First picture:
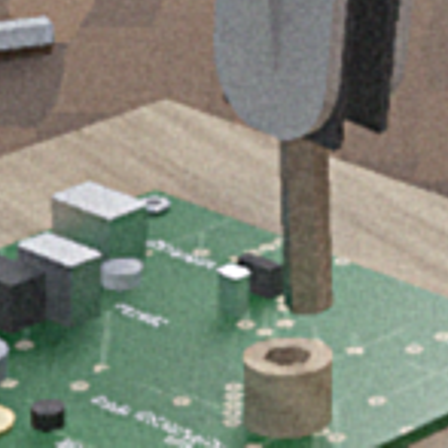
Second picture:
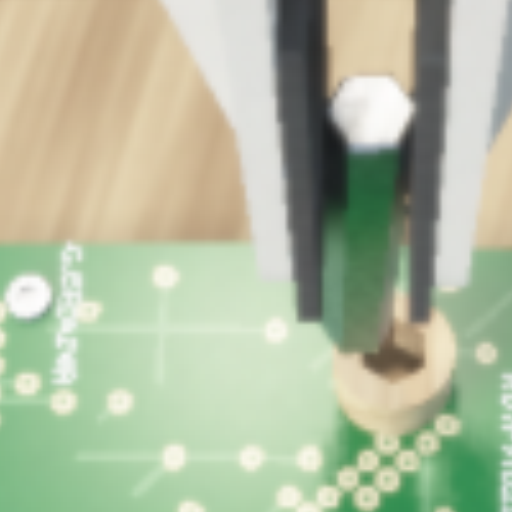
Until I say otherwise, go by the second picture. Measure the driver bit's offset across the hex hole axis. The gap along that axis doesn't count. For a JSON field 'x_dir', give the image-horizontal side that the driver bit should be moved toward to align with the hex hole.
right
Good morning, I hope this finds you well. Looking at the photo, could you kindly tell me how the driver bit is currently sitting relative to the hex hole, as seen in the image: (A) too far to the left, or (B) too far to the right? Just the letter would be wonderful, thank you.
A
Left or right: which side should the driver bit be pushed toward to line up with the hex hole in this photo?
right
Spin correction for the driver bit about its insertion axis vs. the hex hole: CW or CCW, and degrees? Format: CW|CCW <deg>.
CCW 24
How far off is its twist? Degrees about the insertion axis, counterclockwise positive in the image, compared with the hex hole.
-24
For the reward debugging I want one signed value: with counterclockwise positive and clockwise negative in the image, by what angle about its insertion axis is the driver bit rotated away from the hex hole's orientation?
-24°
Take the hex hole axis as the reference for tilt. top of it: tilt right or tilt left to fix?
left
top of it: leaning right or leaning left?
right
